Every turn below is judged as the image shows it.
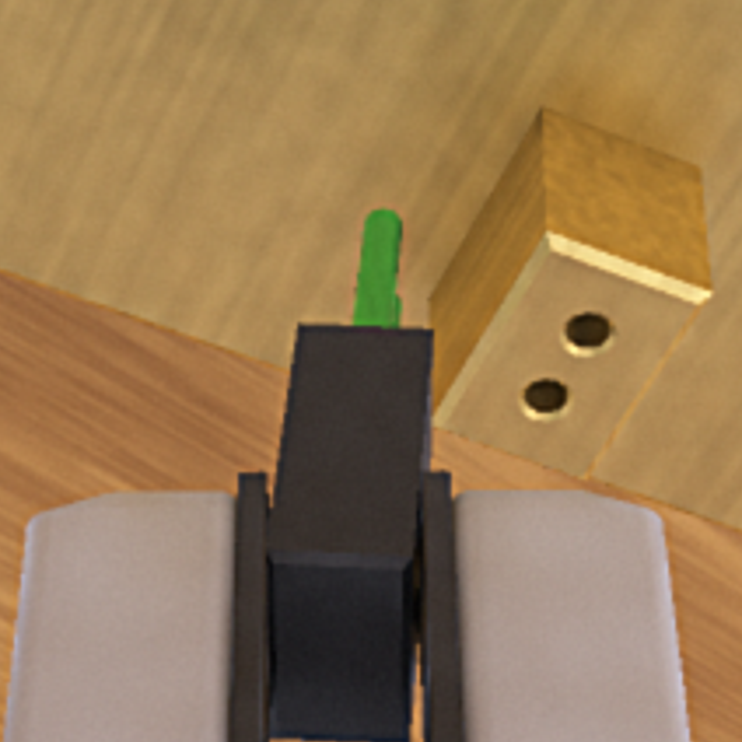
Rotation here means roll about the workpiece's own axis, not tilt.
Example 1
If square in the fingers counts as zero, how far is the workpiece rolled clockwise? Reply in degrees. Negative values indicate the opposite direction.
0
